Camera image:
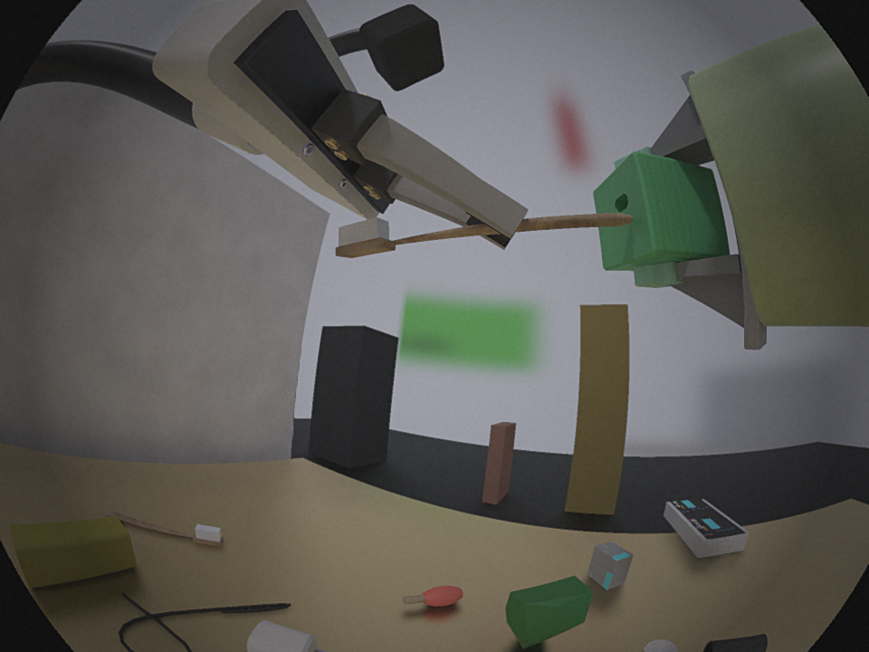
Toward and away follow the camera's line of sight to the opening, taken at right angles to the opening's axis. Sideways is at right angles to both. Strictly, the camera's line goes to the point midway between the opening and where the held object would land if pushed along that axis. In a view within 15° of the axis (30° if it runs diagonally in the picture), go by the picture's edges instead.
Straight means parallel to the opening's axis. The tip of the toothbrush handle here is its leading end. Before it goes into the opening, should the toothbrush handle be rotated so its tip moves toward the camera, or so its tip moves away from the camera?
It should be rotated so its tip moves away from the camera.
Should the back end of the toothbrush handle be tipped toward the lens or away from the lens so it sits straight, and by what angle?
Toward the lens, 17°
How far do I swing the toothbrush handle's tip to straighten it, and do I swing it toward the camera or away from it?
17°, away from the camera
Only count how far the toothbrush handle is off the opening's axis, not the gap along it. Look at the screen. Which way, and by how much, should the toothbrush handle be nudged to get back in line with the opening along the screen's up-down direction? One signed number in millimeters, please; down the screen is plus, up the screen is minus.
-5.4 mm
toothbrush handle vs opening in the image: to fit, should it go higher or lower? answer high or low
high
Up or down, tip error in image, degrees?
Up 5°
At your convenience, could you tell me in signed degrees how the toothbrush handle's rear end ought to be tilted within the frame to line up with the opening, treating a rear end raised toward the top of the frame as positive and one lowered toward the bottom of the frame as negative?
+5°
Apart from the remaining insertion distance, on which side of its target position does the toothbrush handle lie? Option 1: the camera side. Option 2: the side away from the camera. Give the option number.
1
